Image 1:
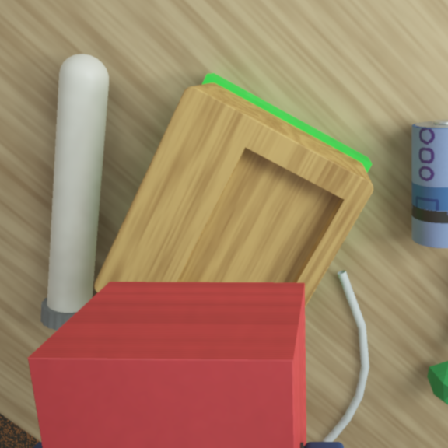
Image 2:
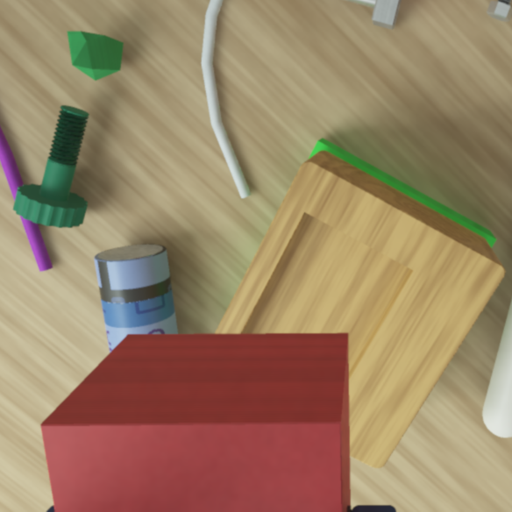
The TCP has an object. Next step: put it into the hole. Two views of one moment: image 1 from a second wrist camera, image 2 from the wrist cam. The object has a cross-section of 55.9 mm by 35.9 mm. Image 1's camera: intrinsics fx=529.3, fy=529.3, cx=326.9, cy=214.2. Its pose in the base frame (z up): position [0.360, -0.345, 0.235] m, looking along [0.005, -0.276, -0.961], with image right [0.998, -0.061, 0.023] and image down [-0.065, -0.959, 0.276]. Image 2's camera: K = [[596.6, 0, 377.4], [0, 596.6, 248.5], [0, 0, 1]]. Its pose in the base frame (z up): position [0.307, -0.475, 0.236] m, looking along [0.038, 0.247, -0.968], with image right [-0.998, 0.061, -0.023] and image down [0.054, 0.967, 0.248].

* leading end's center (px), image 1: (215, 413)
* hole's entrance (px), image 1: (257, 244)
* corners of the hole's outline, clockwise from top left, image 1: (245, 147), (344, 199), (268, 332), (173, 287)
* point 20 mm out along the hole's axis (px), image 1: (250, 265)
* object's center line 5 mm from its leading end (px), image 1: (209, 430)
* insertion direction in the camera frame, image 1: [-0.02, -0.28, 0.96]
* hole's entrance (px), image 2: (316, 318)
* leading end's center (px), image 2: (248, 480)
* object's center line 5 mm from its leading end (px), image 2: (242, 499)
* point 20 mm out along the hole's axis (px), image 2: (308, 343)
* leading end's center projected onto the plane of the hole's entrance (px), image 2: (313, 306)
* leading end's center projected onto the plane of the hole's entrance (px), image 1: (260, 255)
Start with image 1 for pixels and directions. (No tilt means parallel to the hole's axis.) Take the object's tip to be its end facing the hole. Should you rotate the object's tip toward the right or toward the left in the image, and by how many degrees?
Toward the left, 2°
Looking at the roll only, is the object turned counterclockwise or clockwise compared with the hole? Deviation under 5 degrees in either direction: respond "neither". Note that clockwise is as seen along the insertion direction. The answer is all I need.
counterclockwise
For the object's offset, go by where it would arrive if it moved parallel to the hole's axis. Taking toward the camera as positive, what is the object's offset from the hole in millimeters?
-4 mm
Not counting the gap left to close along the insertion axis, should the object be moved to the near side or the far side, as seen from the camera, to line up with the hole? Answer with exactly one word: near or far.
near
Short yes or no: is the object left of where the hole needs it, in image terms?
No
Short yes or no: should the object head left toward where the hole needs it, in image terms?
Yes
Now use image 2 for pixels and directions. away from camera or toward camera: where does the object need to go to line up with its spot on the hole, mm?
away from camera, 4 mm
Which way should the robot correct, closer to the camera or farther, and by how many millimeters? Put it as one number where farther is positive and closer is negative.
+4 mm
